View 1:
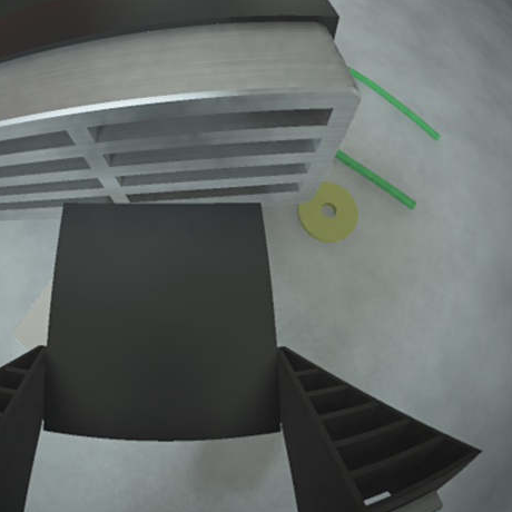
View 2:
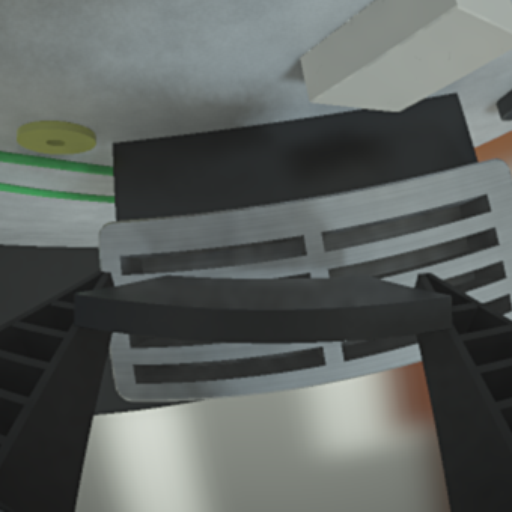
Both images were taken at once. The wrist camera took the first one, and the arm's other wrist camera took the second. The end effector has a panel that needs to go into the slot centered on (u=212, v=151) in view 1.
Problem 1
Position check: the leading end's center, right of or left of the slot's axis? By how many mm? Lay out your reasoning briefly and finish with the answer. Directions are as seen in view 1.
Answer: Leading end at (161, 207), slot at (212, 151)
Gap along the axis ≈ 10.7 mm
Pushed straight in, it lands at (162, 180)
Its miss has a component of 51.5 px left
Scale that way ≈ 2.96 px/mm
Offset = 51.5 / 2.96 = 17.4 mm
Answer: 17.4 mm left

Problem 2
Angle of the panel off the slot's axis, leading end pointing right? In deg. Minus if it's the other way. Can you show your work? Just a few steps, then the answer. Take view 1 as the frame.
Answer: Leading end at (161, 207)
50 mm back along its center line: (161, 356)
If it were straight, that would be at (161, 356)
The difference has a component of 1.0 px right
At about 3.33 px/mm, that's 1.0 / 3.33 = 0.3 mm
Its tail end leans asin(0.3 / 50) = 0° that way
Answer: 0

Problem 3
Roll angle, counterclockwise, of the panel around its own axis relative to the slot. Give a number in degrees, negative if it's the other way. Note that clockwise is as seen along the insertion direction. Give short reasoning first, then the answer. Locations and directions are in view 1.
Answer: Across its leading end, its midline runs from (66, 206) to (258, 206)
Matched to the slot, that would run from (70, 213) to (261, 199)
So it's rolled about 9° clockwise
Answer: -9

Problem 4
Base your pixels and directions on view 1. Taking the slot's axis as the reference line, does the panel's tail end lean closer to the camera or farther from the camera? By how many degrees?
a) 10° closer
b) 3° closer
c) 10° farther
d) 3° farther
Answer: b

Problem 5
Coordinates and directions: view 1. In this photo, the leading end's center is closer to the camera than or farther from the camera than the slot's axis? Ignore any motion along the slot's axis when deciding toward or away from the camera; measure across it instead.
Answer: farther

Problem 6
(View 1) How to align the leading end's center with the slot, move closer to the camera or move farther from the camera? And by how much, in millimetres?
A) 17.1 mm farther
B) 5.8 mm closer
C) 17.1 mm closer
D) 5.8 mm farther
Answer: C

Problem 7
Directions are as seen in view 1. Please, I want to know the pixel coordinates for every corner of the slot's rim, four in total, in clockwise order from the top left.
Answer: (101, 154), (322, 138), (316, 152), (109, 167)

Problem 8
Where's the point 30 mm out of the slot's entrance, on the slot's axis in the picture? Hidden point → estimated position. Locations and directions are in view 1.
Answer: (219, 243)

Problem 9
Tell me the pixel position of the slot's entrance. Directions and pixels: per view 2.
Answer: (221, 333)

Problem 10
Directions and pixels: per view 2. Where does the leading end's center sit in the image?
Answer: (266, 287)

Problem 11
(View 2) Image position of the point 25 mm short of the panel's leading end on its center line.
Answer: (265, 295)

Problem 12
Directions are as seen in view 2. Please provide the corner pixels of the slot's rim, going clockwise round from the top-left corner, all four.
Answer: (127, 328), (316, 309), (320, 329), (130, 348)

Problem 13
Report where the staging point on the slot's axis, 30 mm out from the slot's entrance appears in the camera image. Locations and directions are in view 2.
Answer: (210, 347)

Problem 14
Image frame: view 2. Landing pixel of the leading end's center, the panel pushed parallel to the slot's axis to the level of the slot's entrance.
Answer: (266, 286)

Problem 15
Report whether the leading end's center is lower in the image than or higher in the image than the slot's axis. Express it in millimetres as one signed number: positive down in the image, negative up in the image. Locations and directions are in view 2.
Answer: -18.3

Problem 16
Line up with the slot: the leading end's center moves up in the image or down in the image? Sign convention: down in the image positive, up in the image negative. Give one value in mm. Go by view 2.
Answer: +18.3
